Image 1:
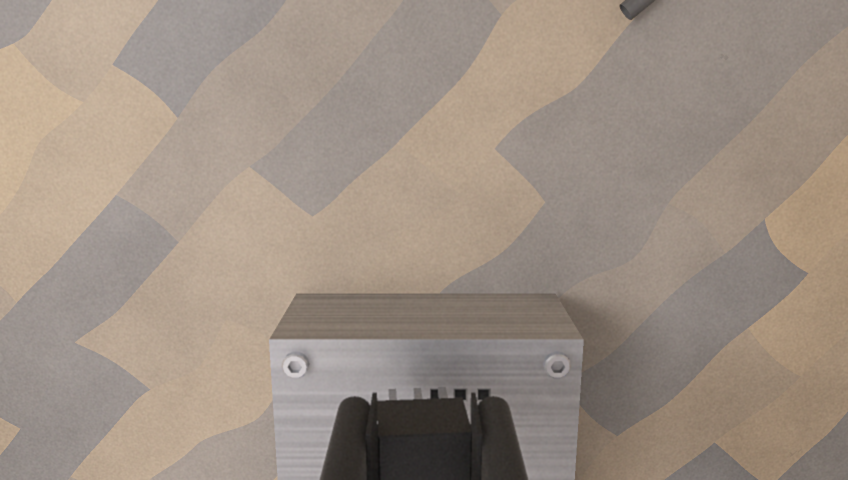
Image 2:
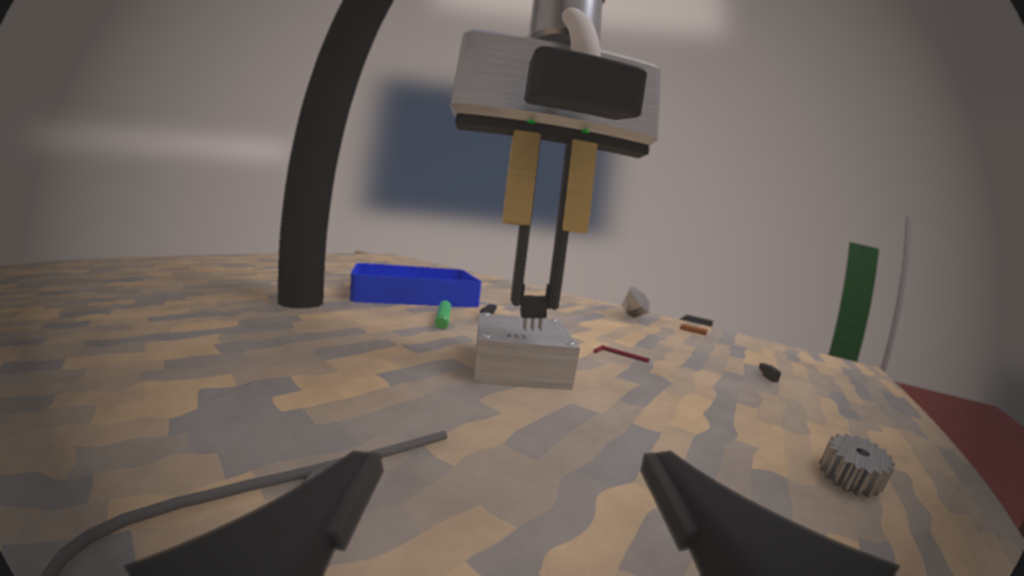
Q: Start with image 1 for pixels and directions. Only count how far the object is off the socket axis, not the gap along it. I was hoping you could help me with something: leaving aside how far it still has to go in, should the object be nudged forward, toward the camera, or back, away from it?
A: back

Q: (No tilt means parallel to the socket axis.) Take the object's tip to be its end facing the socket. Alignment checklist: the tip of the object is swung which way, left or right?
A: left

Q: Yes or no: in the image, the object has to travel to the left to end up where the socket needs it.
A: No

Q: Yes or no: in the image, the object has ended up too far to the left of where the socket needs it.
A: Yes
